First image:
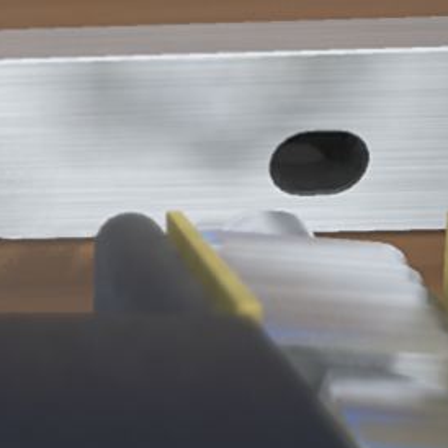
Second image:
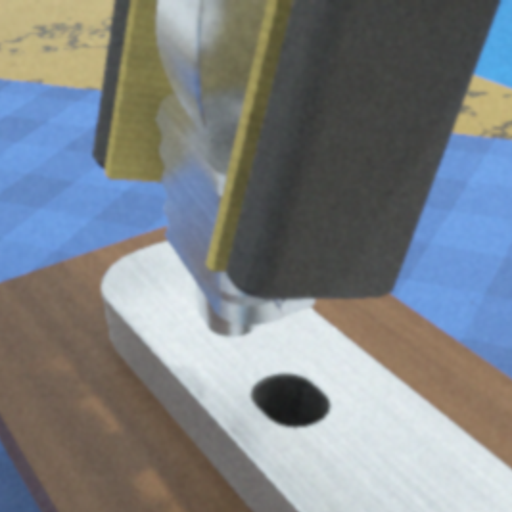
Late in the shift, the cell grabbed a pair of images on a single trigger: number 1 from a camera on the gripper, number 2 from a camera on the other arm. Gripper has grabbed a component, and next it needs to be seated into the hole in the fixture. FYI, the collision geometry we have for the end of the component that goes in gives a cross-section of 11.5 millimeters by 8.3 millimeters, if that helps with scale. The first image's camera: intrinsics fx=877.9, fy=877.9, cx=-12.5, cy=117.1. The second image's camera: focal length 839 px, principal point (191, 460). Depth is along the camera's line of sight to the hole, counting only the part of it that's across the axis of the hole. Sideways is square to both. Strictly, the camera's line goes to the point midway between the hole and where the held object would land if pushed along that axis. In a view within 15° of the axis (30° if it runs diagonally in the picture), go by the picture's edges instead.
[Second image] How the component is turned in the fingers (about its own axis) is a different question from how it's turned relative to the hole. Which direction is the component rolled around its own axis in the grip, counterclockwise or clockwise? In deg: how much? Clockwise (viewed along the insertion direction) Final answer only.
Clockwise, 7 deg

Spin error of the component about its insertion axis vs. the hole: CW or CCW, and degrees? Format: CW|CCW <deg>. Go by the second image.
CW 8

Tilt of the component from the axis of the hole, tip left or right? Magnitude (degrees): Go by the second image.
Left, 2 deg

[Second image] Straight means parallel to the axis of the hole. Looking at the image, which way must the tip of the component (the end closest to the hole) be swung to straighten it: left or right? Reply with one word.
right

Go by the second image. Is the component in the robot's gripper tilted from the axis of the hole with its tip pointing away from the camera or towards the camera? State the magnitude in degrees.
Away, 2 deg

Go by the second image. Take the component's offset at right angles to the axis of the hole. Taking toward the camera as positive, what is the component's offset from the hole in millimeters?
-6.6 mm

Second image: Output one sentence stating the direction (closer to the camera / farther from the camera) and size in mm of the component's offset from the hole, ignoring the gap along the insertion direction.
The component is 6.6 mm farther from the camera.

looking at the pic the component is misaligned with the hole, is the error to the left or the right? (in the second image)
to the left

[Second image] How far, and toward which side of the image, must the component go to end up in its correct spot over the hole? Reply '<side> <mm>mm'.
right 8.7mm
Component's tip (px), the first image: (262, 236)
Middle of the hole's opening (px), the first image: (318, 163)
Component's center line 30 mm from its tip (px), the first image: (360, 405)
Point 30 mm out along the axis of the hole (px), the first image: (410, 301)
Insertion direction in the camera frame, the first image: [0.02, -0.44, 0.90]
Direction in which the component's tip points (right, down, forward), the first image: [-0.03, -0.42, 0.91]
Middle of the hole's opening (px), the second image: (290, 399)
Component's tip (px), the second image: (228, 315)
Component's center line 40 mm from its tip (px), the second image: (223, 26)
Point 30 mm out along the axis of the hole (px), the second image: (289, 216)
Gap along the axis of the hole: 11.2 mm
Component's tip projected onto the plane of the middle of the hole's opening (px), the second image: (232, 374)
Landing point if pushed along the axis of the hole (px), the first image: (241, 191)

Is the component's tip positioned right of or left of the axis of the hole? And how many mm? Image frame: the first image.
Left, 10.8 mm

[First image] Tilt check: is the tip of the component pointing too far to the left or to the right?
left
